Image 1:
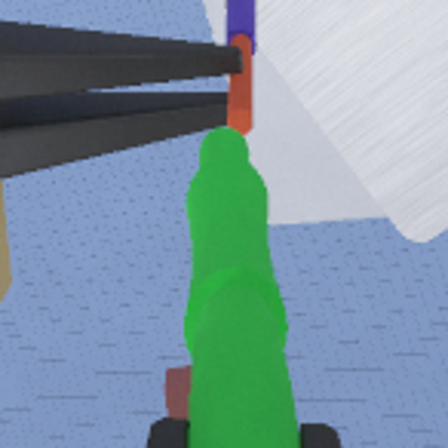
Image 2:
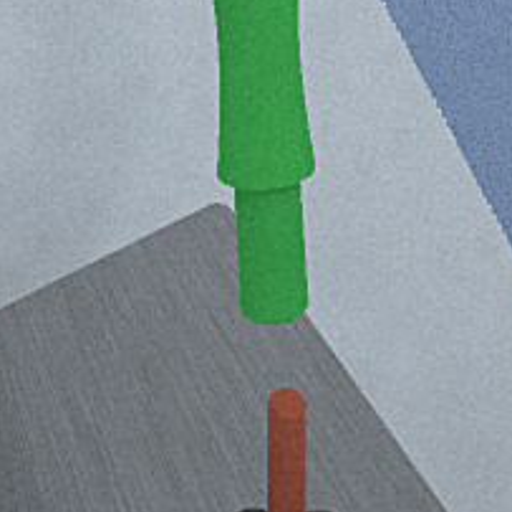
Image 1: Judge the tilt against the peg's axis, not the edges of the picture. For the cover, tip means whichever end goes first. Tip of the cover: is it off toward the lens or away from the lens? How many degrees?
Away from the lens, 5°
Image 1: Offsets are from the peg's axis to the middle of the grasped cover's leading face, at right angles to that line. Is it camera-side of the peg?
Yes.
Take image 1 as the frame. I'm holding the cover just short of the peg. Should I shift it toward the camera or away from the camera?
I should shift it away from the camera.
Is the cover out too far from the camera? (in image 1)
No
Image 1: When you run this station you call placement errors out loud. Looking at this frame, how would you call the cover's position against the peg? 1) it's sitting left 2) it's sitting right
1
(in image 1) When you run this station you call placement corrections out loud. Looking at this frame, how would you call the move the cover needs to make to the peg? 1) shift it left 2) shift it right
2
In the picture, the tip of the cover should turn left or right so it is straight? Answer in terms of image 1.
right
